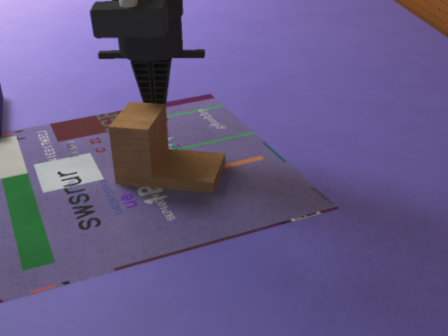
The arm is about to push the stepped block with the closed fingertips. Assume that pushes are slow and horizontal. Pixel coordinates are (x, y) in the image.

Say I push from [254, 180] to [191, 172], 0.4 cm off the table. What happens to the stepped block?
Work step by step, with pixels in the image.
In the image, it goes mostly left.
The center of mass is at [152, 149]. Projected to the push's height, it's at [153, 167].
The push's line passes through the center of mass.
Pushing left, through the center of mass, slides it with almost no turn.
Answer: It slides along with almost no turn.
